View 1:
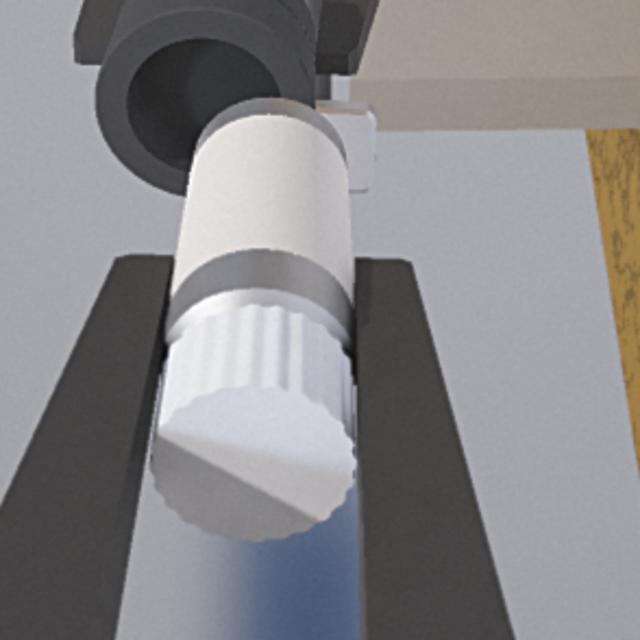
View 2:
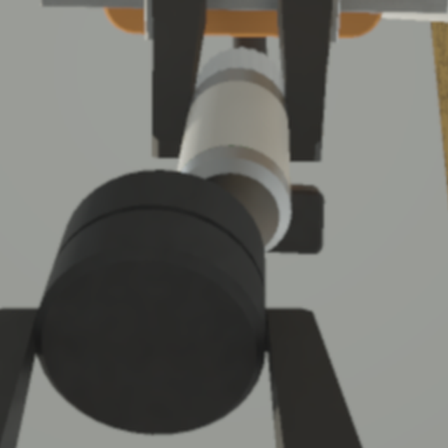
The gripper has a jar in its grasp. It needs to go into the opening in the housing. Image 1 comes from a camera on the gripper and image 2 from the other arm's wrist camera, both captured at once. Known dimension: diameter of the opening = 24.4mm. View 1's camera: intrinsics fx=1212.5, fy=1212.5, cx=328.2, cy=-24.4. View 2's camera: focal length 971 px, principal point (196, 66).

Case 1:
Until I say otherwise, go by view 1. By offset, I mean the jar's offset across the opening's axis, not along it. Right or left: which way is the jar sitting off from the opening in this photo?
right
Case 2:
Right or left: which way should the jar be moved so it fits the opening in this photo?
left
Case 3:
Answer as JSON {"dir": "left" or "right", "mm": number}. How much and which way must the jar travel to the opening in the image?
{"dir": "left", "mm": 11}
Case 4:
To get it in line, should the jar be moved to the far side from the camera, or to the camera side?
To the far side from the camera, 2 mm.
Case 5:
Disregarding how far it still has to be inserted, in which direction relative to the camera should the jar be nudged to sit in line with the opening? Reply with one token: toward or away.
away
